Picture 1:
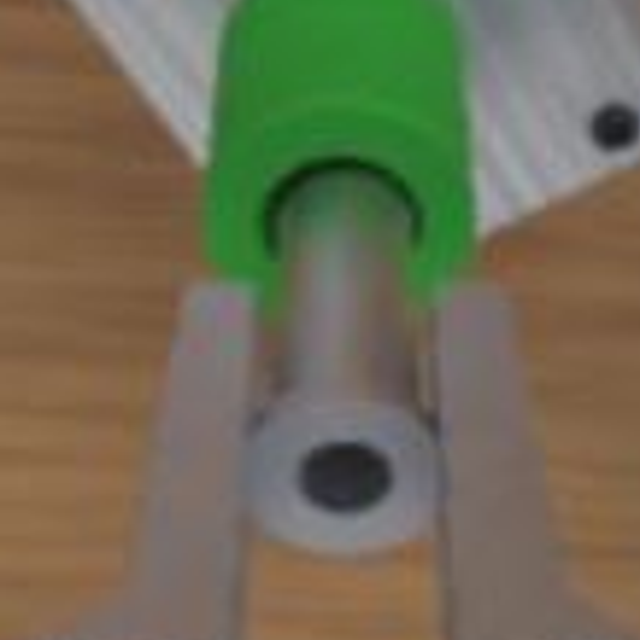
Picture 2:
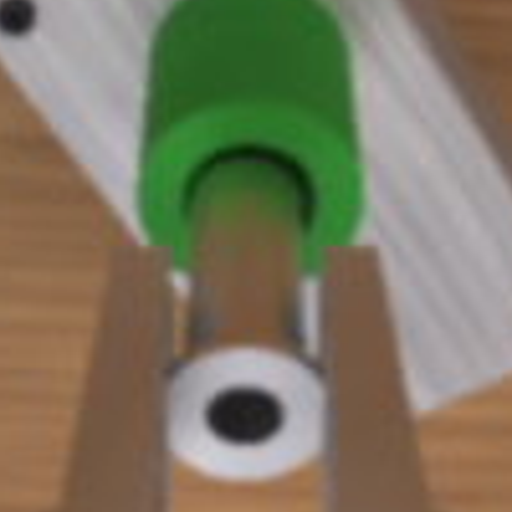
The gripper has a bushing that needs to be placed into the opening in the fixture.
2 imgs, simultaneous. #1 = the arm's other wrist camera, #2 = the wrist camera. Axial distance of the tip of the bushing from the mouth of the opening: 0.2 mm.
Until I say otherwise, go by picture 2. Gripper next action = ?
It's lined up and straight, so slide it straight in.
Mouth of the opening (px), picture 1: (339, 226)
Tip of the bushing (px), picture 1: (345, 226)
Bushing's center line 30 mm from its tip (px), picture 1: (344, 467)
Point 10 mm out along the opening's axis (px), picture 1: (339, 298)
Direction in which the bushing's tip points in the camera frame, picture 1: [0.00, -0.61, 0.79]
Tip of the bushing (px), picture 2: (245, 204)
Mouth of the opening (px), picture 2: (249, 202)
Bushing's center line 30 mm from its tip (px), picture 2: (245, 407)
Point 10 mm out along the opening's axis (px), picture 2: (250, 262)
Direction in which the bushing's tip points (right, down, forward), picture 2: [0.00, -0.61, 0.79]
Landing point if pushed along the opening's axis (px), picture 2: (245, 203)
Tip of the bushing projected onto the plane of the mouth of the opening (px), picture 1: (345, 225)

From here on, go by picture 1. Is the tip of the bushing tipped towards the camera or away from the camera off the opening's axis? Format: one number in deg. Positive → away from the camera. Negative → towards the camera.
0
